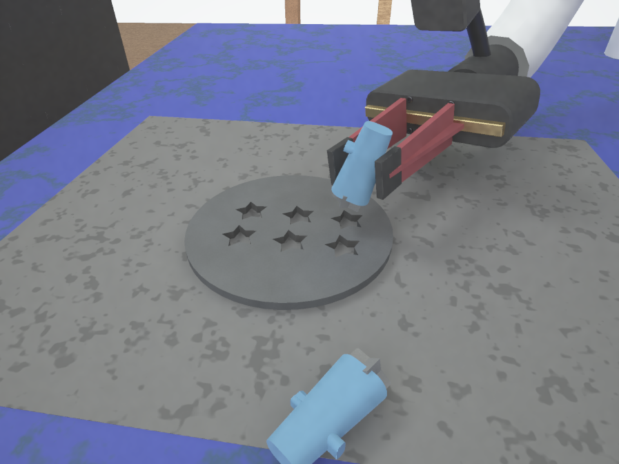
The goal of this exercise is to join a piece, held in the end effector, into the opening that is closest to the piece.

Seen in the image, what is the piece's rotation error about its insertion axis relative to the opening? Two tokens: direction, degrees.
clockwise 8
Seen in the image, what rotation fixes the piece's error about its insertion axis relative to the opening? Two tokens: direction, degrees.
anticlockwise 8
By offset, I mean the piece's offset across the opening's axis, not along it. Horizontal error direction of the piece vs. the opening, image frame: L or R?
L
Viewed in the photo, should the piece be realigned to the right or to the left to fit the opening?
Right
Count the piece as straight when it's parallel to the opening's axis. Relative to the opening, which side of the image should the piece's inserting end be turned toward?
Right
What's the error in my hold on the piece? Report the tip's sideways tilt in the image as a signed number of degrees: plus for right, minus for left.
-16°
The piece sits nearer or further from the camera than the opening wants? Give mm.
Nearer, 1.9 mm.
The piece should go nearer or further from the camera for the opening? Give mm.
Further, 1.9 mm.
